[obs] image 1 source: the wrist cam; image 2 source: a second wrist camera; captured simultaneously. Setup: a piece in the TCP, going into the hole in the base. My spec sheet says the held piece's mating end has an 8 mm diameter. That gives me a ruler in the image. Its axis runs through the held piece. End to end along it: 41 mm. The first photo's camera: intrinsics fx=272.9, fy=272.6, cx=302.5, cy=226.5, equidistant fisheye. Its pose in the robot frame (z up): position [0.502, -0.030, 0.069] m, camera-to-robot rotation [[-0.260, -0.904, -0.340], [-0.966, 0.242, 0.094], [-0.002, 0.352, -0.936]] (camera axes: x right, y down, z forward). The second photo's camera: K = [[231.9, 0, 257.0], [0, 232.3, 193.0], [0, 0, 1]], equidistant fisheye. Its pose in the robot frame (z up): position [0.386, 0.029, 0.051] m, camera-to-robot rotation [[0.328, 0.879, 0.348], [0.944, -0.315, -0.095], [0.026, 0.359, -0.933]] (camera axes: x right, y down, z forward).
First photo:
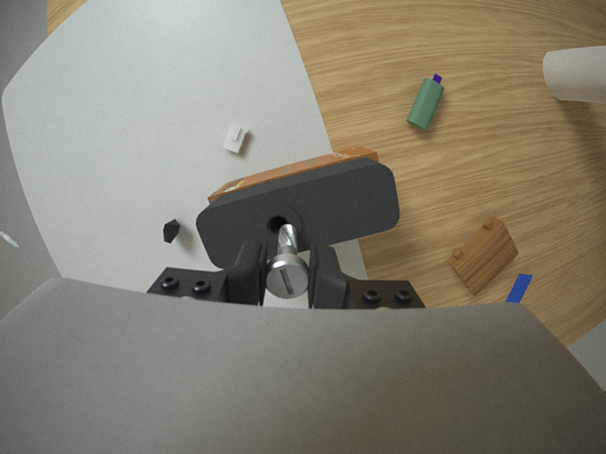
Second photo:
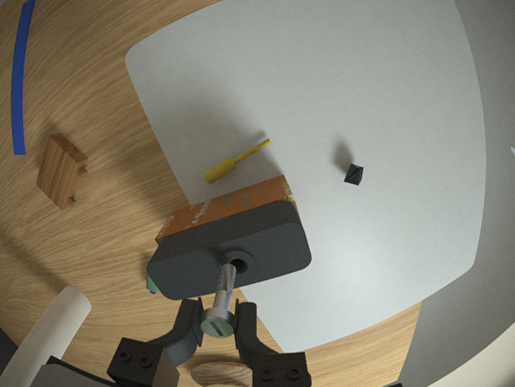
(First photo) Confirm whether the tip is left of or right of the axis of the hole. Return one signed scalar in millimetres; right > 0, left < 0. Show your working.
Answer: Tip at [287, 232], hole at [278, 226]
Gap along the axis ≈ 3.6 mm
Pushed straight in, it lands at [288, 229]
Its miss has a component of 9.7 px right
Scale that way ≈ 2.11 px/mm
Offset = 9.7 / 2.11 = 4.6 mm
So: 4.6

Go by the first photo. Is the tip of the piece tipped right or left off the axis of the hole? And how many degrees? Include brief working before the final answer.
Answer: Tip at [287, 232]
30 mm back along its center line: [287, 264]
If it were straight, that would be at [283, 262]
The difference has a component of 4.4 px right
At about 2.77 px/mm, that's 4.4 / 2.77 = 1.6 mm
Its rear end leans asin(1.6 / 30) = 3° that way, so its tip points left
So: left, 3 degrees

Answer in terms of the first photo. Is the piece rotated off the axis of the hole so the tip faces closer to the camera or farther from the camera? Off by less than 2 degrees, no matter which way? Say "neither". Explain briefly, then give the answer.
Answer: Tip at [287, 232]
30 mm back along its center line: [287, 264]
If it were straight, that would be at [283, 262]
The difference has a component of 1.3 px farther from the camera
At about 2.42 px/mm, that's 1.3 / 2.42 = 0.5 mm
Its rear end leans asin(0.5 / 30) = 1° that way, so its tip points closer to the camera
So: neither

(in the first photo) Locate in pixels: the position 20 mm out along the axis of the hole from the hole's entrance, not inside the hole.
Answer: [274, 244]

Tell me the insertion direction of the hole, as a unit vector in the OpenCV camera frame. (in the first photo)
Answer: [0.00, -0.35, 0.94]

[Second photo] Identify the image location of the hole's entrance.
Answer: [237, 266]

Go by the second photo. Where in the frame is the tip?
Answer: [229, 269]

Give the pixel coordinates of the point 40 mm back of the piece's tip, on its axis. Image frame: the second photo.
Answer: [217, 326]

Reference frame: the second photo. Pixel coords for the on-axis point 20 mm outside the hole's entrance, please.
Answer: [235, 291]

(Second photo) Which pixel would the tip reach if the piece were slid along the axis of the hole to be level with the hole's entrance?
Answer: [229, 265]

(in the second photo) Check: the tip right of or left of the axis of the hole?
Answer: left

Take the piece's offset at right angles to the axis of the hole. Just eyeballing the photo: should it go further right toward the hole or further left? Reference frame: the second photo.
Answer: It should go further right.

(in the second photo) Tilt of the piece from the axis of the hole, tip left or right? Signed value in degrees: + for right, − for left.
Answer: 3

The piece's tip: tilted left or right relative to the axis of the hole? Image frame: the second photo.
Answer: right
